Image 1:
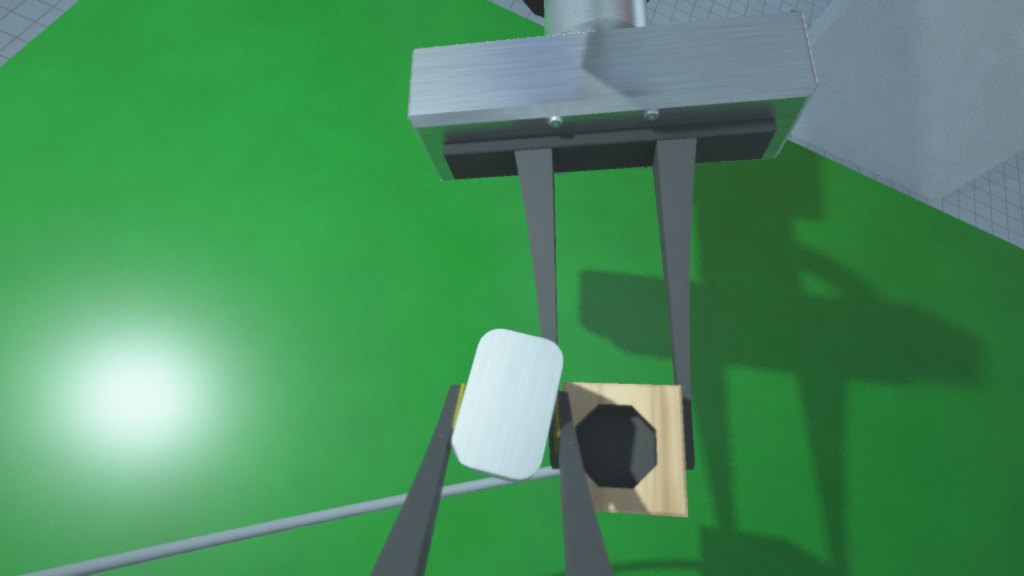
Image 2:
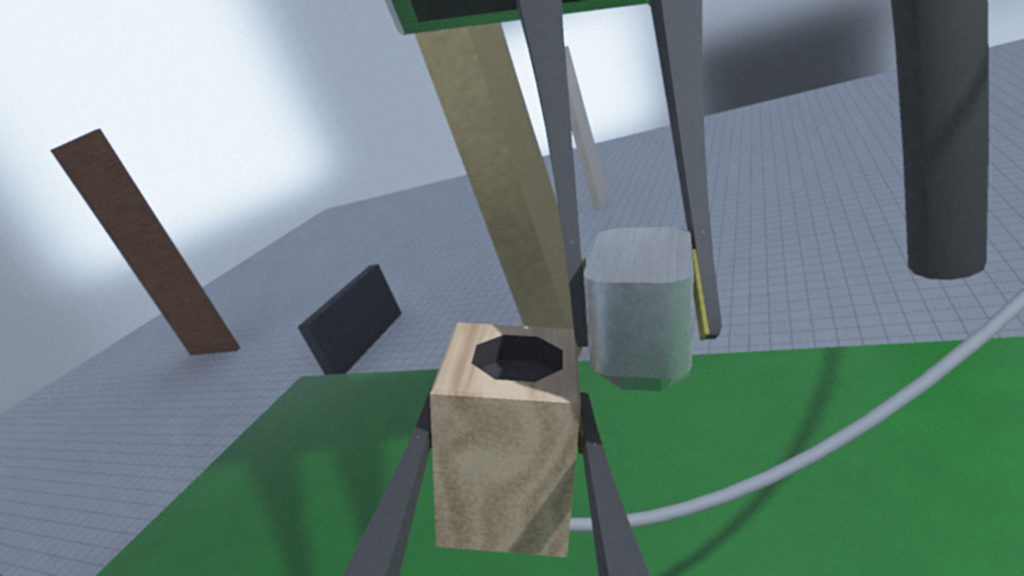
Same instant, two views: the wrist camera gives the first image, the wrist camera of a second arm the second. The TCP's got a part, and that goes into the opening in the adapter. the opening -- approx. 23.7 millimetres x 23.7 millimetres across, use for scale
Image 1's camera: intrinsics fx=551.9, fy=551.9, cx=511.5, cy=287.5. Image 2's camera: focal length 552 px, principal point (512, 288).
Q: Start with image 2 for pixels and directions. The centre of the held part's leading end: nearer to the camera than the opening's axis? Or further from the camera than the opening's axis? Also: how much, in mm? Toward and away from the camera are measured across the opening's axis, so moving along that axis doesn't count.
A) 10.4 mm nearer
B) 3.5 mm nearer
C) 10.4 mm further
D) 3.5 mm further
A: B

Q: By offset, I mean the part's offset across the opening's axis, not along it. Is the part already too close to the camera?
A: Yes
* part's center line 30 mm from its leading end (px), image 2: (640, 253)
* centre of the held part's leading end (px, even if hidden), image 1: (509, 418)
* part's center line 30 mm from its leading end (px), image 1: (509, 400)
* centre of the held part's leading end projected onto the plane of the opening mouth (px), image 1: (510, 420)

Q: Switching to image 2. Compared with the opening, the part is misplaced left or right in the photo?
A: Right

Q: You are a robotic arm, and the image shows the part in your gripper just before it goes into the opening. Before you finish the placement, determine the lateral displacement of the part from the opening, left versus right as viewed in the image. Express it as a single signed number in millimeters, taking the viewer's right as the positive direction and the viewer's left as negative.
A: +31.8 mm
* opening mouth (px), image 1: (615, 445)
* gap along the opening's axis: 2.9 mm

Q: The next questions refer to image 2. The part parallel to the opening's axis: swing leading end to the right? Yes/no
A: no

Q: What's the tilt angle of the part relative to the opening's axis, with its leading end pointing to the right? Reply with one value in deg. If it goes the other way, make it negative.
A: 8
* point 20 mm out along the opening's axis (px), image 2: (520, 287)
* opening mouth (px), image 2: (518, 356)
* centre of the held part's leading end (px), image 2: (642, 366)
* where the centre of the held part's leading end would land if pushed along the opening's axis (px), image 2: (641, 376)
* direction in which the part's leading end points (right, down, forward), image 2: [0.11, 0.91, 0.39]
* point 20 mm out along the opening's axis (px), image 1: (618, 436)

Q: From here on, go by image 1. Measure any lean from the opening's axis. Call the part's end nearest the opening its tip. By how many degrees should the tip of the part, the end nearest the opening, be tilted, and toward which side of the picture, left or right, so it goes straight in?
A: 8° to the right

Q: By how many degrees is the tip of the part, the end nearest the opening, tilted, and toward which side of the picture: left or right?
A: 8° to the left

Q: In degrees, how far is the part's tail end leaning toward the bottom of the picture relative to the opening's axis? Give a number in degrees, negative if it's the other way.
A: 0
